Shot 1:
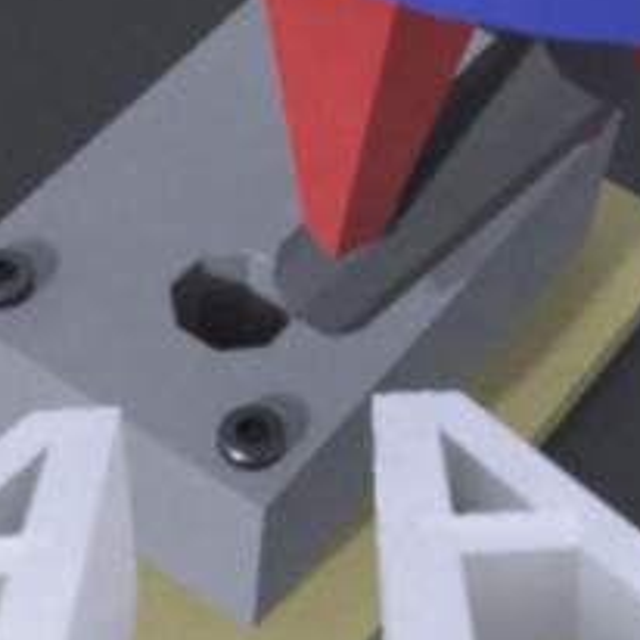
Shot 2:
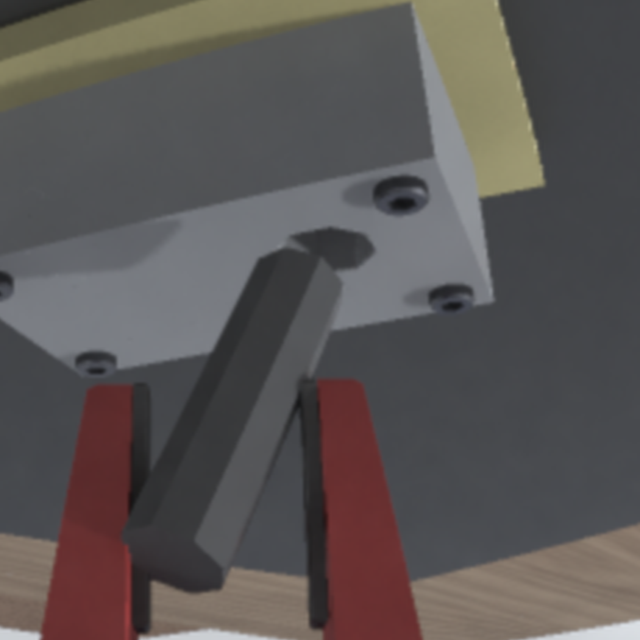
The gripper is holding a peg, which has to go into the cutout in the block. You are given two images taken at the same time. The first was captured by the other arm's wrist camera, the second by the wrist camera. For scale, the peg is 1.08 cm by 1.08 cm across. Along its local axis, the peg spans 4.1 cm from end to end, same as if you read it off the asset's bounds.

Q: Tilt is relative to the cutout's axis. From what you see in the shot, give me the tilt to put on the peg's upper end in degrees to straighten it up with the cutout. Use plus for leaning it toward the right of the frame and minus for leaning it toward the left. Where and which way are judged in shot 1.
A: -29°
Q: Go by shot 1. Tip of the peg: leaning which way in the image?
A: Left
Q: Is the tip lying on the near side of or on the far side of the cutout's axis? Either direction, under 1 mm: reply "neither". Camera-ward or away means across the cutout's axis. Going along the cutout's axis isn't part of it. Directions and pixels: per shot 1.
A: Near side
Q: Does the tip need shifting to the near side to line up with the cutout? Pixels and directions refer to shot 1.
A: No
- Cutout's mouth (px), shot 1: [234, 299]
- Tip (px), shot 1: [321, 286]
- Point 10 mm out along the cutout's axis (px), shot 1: [238, 236]
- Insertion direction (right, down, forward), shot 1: [-0.08, 0.60, 0.79]
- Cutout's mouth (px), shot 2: [324, 252]
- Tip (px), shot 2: [299, 283]
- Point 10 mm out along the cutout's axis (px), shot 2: [330, 322]
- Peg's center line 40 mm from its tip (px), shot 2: [176, 550]
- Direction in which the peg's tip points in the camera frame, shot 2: [0.36, -0.72, 0.59]
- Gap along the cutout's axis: 8.6 mm
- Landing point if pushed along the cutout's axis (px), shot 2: [295, 221]
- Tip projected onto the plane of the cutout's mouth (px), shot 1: [315, 339]
